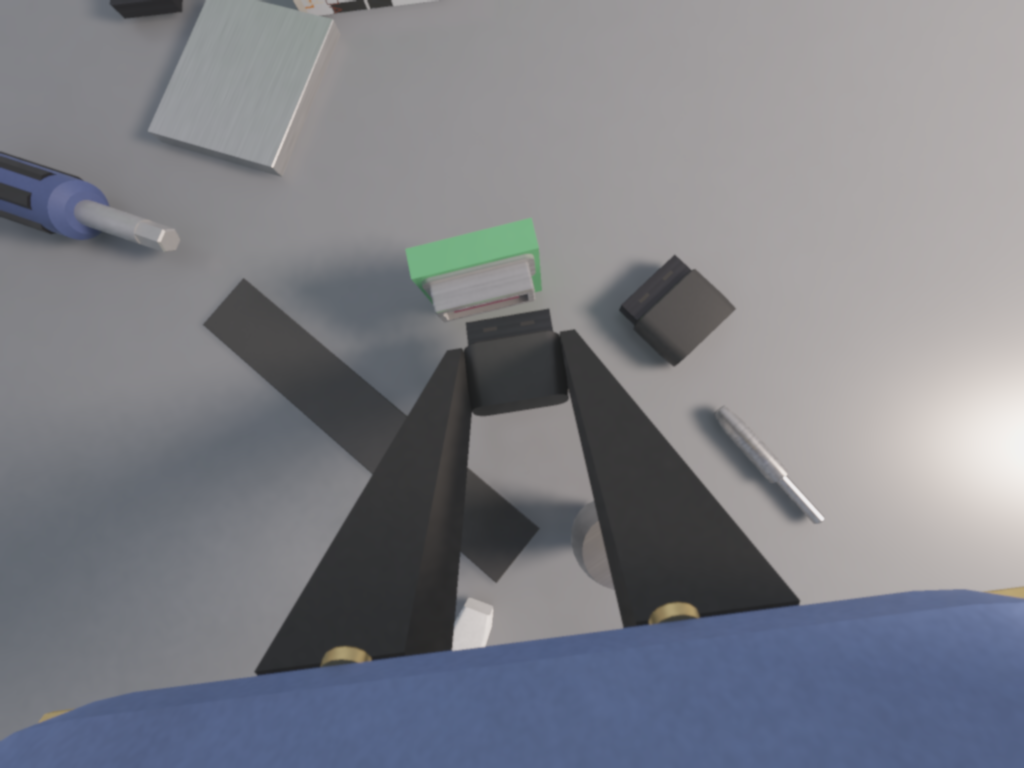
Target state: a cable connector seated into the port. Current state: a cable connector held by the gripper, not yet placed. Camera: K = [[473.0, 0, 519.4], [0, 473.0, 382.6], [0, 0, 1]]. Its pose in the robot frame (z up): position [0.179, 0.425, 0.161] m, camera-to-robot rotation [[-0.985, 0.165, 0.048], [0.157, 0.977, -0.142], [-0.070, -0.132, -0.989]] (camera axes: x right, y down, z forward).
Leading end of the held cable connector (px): (508,319)
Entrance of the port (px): (486,307)
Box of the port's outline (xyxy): [443, 293, 529, 320]
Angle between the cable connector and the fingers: 41°
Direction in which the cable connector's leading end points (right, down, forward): [-0.13, -0.94, 0.32]
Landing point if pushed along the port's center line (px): (504,304)
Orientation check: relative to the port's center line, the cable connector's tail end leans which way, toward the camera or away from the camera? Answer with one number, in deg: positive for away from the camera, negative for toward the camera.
-10
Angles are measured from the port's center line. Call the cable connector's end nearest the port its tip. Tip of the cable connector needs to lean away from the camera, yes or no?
No
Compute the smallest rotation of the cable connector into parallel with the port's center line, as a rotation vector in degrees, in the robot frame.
[-10, -1, 4]
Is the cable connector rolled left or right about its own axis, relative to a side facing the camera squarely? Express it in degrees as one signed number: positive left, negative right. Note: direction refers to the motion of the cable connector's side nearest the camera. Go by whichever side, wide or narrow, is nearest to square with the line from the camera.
4
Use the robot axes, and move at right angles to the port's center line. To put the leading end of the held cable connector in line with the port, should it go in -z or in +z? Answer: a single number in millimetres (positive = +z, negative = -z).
1.3
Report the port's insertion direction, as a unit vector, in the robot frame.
[0.06, -1.00, 0.00]
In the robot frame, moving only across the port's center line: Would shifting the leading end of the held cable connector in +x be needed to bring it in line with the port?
Yes
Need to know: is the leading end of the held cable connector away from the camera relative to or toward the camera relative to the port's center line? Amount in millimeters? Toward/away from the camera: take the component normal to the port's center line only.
Away, 1.0 mm
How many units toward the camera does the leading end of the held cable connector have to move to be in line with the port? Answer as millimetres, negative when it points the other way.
1.0
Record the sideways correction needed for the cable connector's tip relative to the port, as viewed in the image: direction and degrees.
Left, 5°
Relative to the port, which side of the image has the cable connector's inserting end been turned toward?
Right
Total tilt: 11°
